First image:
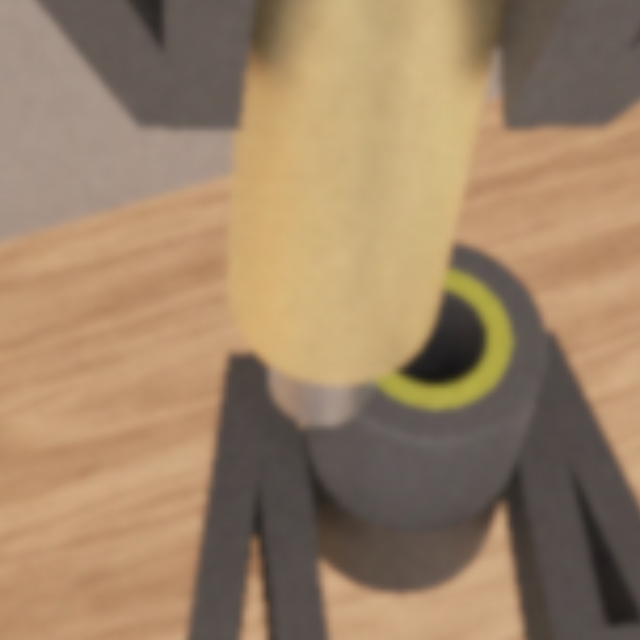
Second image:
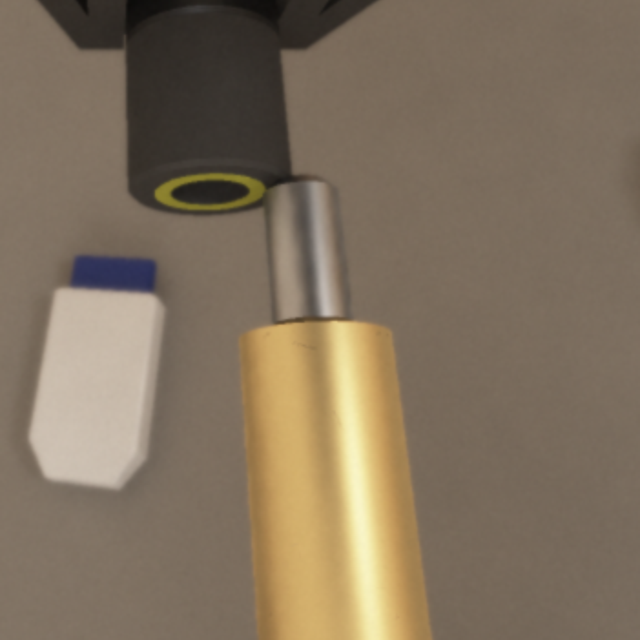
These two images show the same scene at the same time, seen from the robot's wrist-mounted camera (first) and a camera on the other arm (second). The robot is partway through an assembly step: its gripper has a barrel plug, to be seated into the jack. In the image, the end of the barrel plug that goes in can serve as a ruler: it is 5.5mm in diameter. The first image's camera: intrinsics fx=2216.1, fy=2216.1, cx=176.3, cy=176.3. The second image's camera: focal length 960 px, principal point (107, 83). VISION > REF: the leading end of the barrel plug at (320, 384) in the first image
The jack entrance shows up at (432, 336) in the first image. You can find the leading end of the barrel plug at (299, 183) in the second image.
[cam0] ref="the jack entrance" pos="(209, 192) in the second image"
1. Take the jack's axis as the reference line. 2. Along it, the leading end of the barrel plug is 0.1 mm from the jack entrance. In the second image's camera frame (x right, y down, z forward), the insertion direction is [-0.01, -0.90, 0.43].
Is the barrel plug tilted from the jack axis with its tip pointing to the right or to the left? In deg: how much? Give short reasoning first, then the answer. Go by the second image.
Tip at (299, 183)
20 mm back along its center line: (327, 479)
If it were straight, that would be at (327, 479)
The difference has a component of 0.0 px to the right
At about 15.91 px/mm, that's 0.0 / 15.91 = 0.0 mm
Its tail end leans asin(0.0 / 20) = 0° that way
Answer: 0°
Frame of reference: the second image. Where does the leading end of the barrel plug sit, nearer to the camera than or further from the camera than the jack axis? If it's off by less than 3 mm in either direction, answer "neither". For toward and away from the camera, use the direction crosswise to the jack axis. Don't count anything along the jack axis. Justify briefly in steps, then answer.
The second image: tip at (299, 183), jack at (209, 192)
The first image: tip at (320, 384), jack at (432, 336)
Let g be the gap along the axis, d the offset away from the second image's camera, and s the offset to the right in the second image
s ≈ 6.6 mm
In the second image it looks -0.4 mm out along the axis: 0.95 g + 0.32 d - 0.02 s = -0.4
In the first image it looks -3.8 mm out along the axis: 0.45 g + 0.79 d - 0.42 s = -3.8
Solving: g = 0.2 mm, d = -1.4 mm
Answer: neither
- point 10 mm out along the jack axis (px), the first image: (452, 248)
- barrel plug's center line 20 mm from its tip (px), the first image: (345, 198)
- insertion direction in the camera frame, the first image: [0.00, 0.50, 0.87]
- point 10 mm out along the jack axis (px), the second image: (217, 326)
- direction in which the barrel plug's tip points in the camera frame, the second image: [-0.01, -0.90, 0.43]
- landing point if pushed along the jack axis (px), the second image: (299, 181)
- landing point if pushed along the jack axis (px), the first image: (320, 385)
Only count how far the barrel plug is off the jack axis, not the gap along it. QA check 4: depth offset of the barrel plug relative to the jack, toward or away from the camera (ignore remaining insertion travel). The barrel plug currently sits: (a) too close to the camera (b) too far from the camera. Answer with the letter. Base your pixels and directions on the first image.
a
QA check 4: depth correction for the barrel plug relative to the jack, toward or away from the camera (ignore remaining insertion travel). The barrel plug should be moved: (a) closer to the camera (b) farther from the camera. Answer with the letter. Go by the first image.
b
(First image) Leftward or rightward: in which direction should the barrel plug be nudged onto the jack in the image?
Rightward
